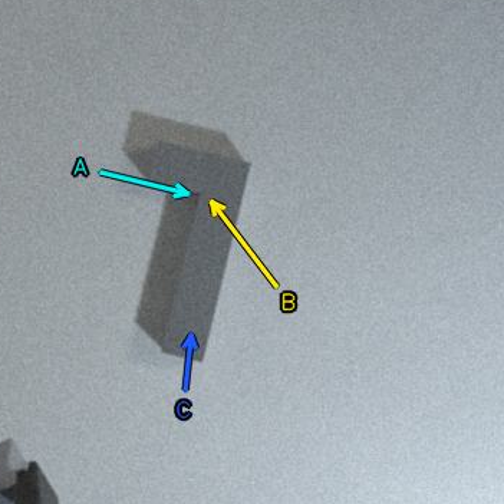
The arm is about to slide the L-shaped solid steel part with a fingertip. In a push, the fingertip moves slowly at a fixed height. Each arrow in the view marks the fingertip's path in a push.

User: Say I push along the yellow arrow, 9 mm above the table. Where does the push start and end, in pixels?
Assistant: From (276, 286) to (212, 202)

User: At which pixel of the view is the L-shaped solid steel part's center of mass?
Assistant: (200, 238)

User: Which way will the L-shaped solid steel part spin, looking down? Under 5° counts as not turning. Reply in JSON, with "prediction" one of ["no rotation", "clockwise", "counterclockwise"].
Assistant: {"prediction": "counterclockwise"}
